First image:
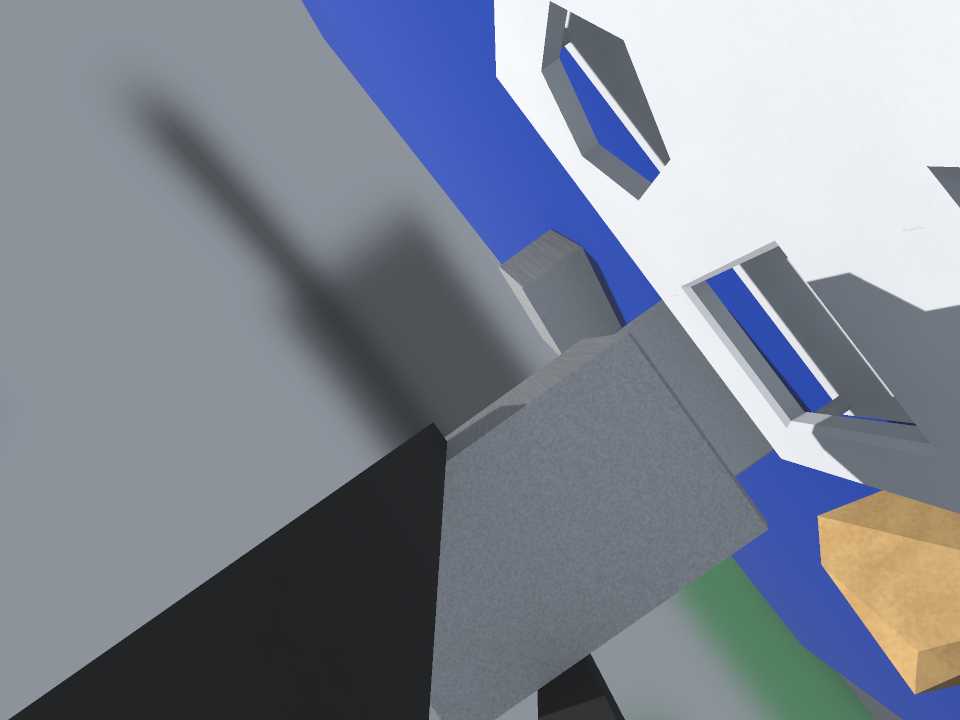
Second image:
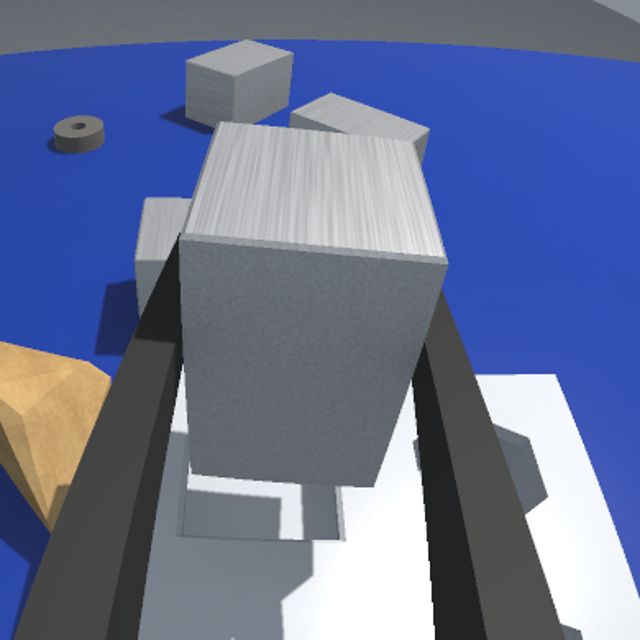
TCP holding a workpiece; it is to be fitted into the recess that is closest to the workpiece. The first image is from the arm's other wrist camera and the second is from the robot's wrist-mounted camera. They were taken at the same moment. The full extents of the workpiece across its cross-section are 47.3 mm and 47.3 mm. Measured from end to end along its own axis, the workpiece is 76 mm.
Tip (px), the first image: (660,413)
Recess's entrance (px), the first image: (782,353)
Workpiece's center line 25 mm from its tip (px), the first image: (576,472)
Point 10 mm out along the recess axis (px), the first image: (748,377)
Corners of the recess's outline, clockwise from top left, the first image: (686,290), (775,249), (928,449), (786,424)
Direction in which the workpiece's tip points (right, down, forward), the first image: [0.81, -0.58, -0.02]
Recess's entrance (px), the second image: (261,470)
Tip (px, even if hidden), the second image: (285,413)
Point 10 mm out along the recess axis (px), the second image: (262,454)
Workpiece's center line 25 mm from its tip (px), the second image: (293,354)
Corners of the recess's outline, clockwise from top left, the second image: (193,409), (330,415), (340,537), (181,532)
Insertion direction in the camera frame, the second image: [-0.12, 0.80, 0.59]
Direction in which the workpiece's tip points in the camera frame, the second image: [-0.12, 0.80, 0.59]
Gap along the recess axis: 32.6 mm
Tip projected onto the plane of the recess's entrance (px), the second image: (278,474)
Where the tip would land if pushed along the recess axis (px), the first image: (770,335)

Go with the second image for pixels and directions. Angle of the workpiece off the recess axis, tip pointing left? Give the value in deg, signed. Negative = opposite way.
0

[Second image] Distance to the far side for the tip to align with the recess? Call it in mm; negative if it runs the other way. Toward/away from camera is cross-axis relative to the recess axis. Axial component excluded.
+0.5

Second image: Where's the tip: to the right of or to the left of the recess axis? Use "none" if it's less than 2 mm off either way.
Right

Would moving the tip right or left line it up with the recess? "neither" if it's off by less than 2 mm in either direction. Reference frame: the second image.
Left

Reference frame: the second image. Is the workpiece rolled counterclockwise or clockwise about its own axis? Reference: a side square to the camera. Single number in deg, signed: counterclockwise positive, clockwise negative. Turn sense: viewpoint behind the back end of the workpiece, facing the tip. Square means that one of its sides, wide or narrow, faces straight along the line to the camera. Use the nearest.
+4

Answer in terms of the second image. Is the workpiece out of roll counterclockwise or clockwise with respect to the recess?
Clockwise

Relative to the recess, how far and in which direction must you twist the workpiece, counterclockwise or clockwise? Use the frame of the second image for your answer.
Twist it 3° counterclockwise.
